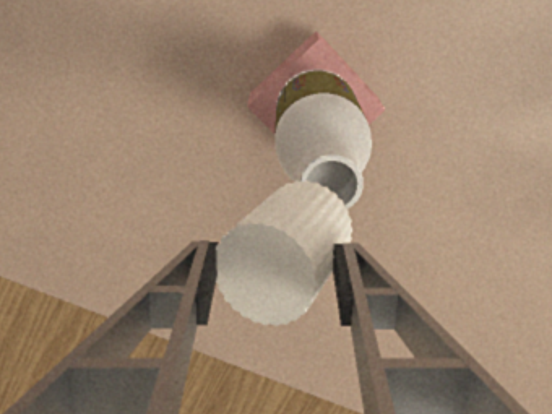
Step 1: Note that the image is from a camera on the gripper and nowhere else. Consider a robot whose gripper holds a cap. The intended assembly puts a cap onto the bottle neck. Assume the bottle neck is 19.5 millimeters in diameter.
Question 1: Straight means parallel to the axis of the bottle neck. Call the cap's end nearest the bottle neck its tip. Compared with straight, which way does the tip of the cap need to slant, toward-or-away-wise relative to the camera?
Toward the camera
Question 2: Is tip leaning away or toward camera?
away
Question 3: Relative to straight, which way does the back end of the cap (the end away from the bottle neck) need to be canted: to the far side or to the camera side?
Far side
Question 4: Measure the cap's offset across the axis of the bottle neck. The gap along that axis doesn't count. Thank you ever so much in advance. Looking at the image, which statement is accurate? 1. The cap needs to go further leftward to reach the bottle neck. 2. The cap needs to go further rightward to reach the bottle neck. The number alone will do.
2
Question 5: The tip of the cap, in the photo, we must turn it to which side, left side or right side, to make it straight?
left
